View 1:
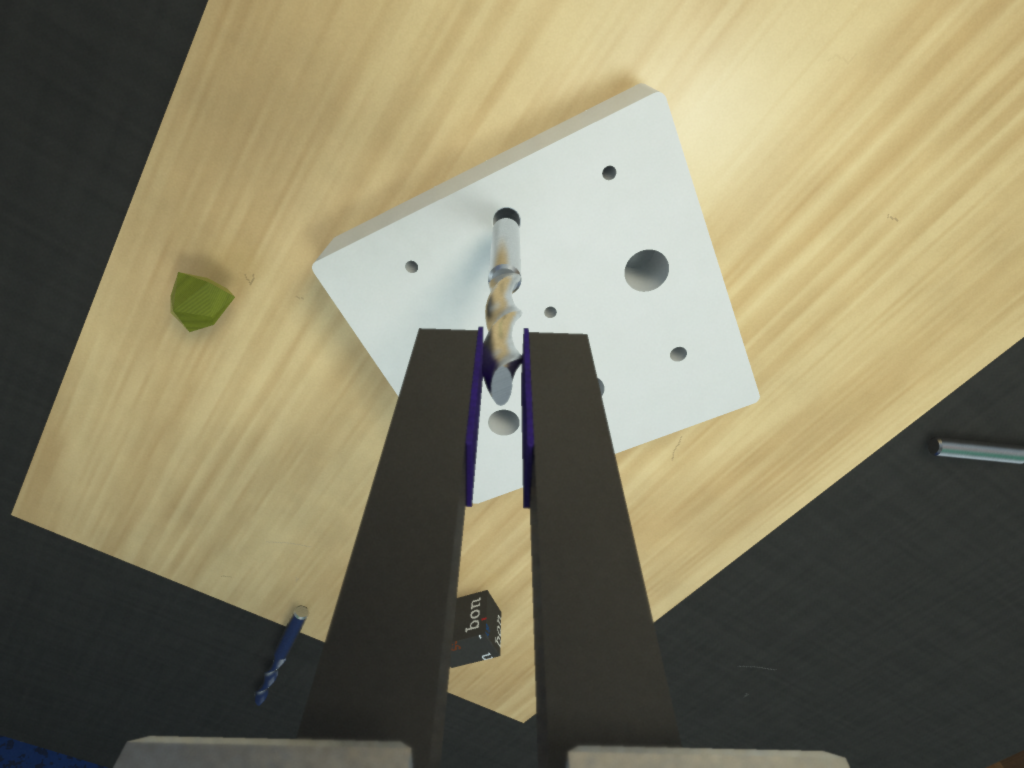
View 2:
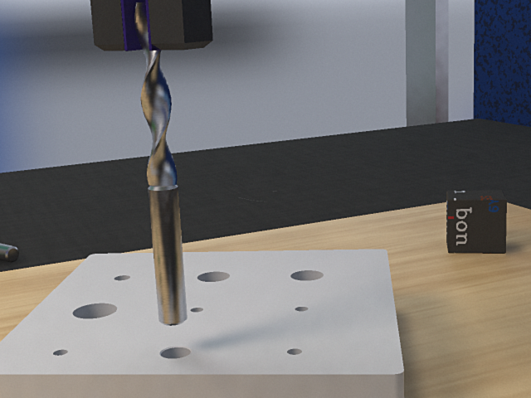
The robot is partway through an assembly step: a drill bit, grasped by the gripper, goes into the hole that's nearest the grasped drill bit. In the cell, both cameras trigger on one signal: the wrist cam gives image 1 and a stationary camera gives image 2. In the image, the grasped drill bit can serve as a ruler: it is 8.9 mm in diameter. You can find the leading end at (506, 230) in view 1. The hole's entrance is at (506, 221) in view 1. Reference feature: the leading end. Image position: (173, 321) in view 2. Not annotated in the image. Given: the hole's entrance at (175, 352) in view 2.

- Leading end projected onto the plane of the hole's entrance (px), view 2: (175, 352)

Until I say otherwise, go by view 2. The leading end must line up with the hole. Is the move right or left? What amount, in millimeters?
0 mm
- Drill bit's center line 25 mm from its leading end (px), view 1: (505, 257)
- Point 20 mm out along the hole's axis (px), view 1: (505, 240)
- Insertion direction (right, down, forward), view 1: [0.00, -0.52, 0.85]
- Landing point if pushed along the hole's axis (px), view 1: (506, 221)
